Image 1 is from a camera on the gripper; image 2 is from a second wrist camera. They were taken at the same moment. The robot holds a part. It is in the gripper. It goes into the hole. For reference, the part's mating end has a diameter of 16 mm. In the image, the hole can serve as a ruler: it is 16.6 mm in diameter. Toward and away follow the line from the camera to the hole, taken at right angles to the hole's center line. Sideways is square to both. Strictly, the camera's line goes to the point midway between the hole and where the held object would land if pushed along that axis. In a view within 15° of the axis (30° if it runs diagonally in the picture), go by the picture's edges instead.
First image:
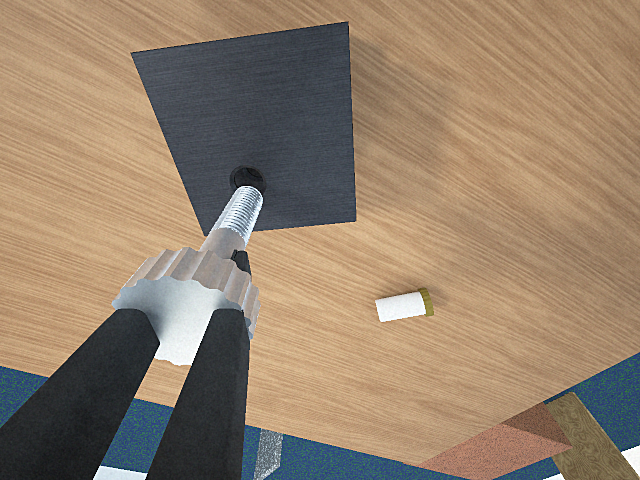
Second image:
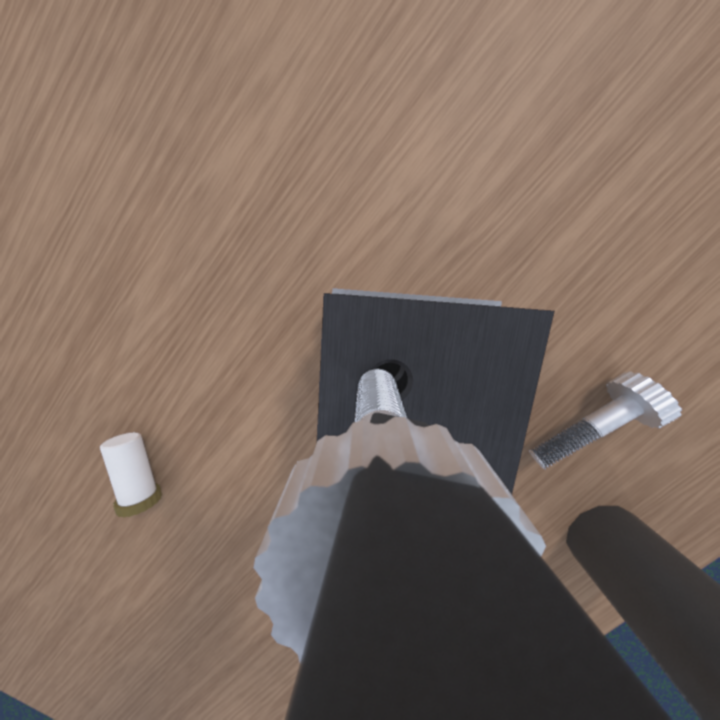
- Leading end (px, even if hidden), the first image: (248, 198)
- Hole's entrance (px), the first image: (248, 183)
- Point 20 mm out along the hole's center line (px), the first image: (239, 198)
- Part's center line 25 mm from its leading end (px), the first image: (237, 221)
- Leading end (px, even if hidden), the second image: (376, 386)
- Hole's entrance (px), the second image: (390, 381)
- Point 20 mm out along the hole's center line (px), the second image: (394, 397)
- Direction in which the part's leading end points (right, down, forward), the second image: [0.04, -0.23, 0.97]
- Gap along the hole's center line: 7.3 mm
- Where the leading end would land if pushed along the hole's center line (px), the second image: (376, 381)
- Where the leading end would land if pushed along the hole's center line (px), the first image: (251, 193)
